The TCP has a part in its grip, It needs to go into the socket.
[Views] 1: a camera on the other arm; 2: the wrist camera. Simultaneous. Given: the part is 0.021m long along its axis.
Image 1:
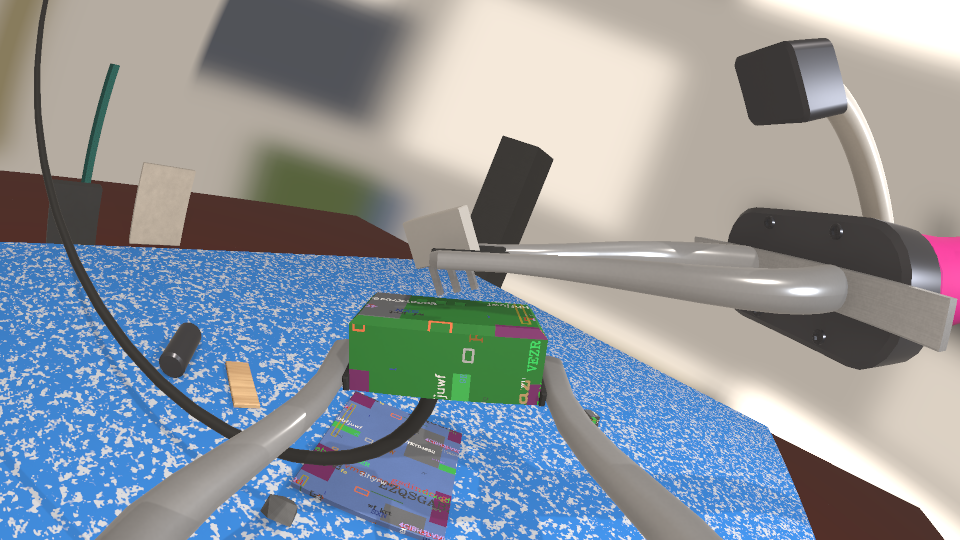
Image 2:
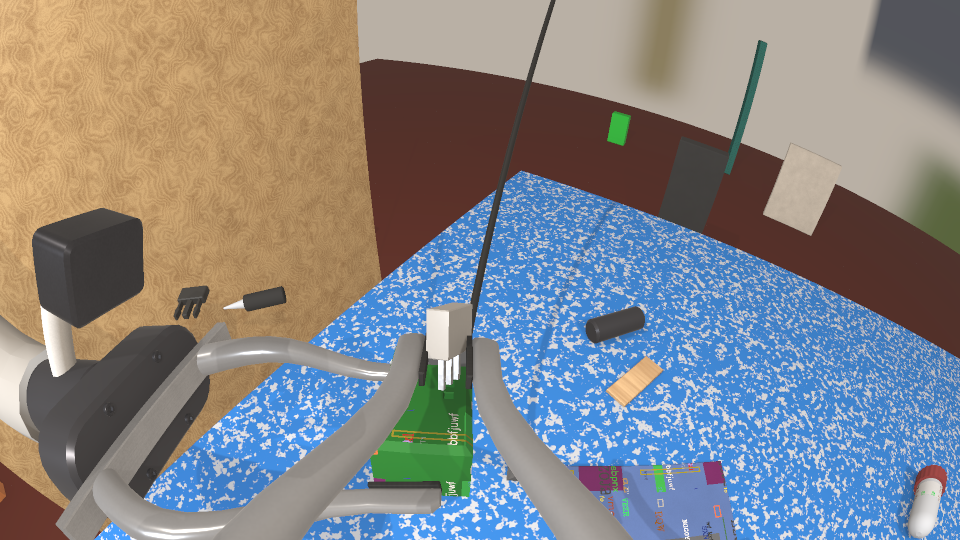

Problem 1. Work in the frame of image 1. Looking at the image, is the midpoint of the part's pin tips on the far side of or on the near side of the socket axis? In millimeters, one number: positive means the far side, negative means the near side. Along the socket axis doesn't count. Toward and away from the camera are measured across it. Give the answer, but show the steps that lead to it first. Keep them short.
Image 1: leading end at (457, 291), socket at (441, 302)
Image 2: leading end at (449, 383), socket at (449, 383)
Let g be the gap along the axis, d the offset away from image 1's camera, and s the offset to the right in image 1
s ≈ 4.0 mm
In image 1 it looks 3.2 mm out along the axis: 0.96 g + 0.27 d - 0.01 s = 3.2
In image 2 it looks 0.1 mm across the axis (right is positive): 1.0 d = 0.1
Solving: g = 3.3 mm, d = 0.1 mm
Final answer: 0.1
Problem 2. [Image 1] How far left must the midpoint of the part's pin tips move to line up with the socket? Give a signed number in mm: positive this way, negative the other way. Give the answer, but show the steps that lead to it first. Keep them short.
Leading end at (457, 291), socket at (441, 302)
Gap along the axis ≈ 3.3 mm
Pushed straight in, it lands at (456, 303)
Its miss has a component of 15.2 px right
Scale that way ≈ 3.77 px/mm
Offset = 15.2 / 3.77 = 4.0 mm
Final answer: 4.0
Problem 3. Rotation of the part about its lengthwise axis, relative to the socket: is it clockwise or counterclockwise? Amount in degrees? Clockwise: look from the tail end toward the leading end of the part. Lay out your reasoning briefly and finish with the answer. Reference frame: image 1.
Across its leading end, its midline runs from (438, 294) to (477, 288)
Matched to the socket, that would run from (436, 297) to (478, 285)
So it's rolled about 21° clockwise
Final answer: clockwise, 21°
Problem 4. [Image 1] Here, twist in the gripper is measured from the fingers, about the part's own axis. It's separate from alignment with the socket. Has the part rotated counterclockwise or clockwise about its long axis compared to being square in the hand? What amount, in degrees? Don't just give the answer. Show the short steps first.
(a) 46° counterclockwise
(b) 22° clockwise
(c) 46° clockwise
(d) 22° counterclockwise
Across its leading end, its midline runs from (438, 294) to (477, 288)
Square in the fingers, that would run from (436, 297) to (478, 285)
So it's rolled about 22° clockwise
Final answer: b
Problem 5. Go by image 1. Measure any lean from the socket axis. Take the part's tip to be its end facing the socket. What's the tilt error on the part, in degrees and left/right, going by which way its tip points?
21° right
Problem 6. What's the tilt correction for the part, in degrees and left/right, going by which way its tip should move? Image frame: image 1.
21° left
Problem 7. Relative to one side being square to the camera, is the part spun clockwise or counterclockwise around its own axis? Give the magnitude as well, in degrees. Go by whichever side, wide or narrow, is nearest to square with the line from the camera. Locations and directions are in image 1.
clockwise, 27°
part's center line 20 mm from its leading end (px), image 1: (435, 218)
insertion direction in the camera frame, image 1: [-0.09, 0.98, 0.18]
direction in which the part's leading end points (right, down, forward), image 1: [0.27, 0.94, 0.21]
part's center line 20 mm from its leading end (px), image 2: (450, 311)
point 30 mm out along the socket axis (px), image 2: (452, 289)
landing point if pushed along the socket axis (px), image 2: (449, 392)
